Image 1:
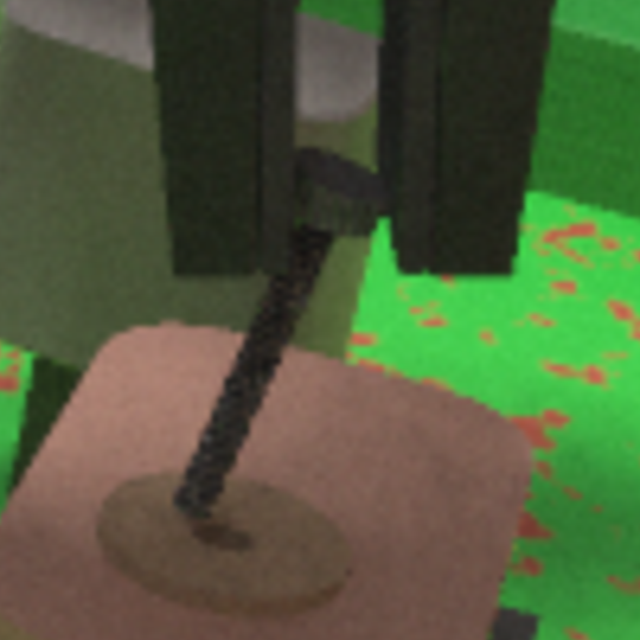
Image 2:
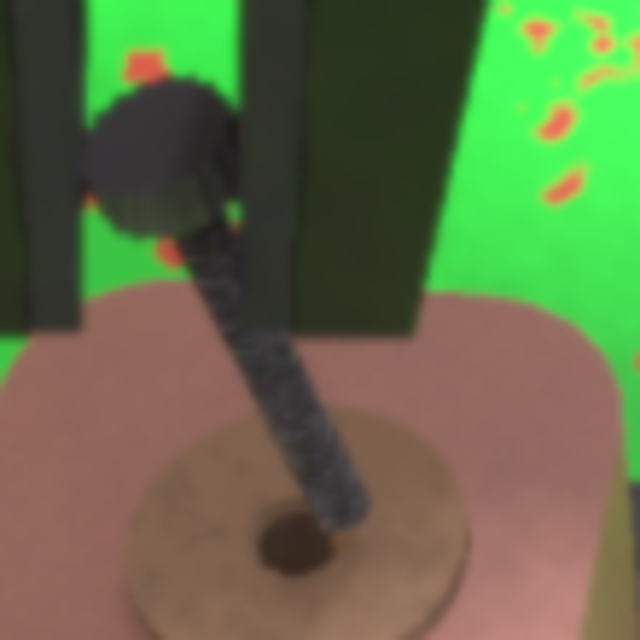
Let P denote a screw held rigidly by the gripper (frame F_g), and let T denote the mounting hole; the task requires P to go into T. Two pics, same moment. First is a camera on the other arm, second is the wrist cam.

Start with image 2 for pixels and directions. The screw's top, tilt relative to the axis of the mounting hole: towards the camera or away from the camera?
away

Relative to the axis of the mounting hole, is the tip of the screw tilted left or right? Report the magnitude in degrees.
right, 11°

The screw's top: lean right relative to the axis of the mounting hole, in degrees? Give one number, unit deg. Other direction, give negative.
-11

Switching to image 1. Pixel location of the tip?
[190, 508]

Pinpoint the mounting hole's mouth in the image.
[226, 532]

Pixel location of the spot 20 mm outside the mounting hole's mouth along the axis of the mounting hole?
[285, 269]

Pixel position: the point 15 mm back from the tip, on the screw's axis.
[274, 322]

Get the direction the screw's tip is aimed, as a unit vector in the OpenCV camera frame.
[-0.39, 0.85, 0.36]

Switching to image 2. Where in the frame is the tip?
[344, 512]

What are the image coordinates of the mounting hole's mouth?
[294, 536]

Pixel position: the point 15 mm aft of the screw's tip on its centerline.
[242, 312]

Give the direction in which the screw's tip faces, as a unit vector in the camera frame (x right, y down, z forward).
[0.36, 0.49, 0.80]

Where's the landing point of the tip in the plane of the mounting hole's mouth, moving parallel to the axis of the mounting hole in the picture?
[348, 530]

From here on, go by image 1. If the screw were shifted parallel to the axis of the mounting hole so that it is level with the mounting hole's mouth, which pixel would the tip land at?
[187, 527]
